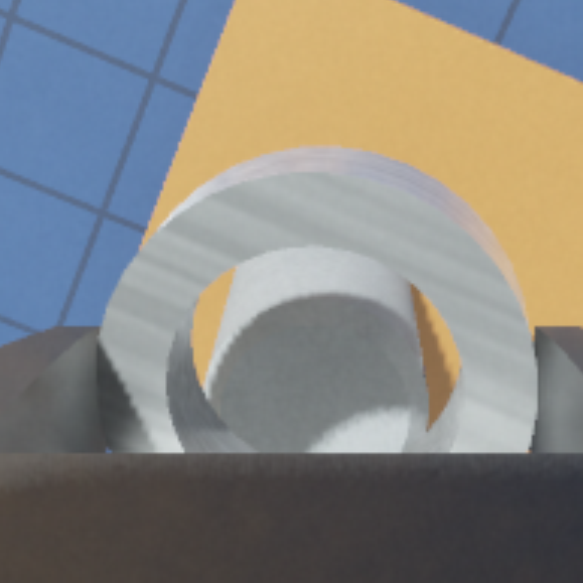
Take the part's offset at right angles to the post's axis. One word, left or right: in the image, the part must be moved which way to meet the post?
left

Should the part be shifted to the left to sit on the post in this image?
Yes

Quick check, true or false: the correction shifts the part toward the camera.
False

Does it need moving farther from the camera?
Yes.

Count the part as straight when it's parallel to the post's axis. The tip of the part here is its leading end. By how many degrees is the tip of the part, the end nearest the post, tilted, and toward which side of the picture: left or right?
4° to the right

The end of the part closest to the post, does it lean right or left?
It leans right.

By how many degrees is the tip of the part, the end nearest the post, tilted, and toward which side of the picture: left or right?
4° to the right
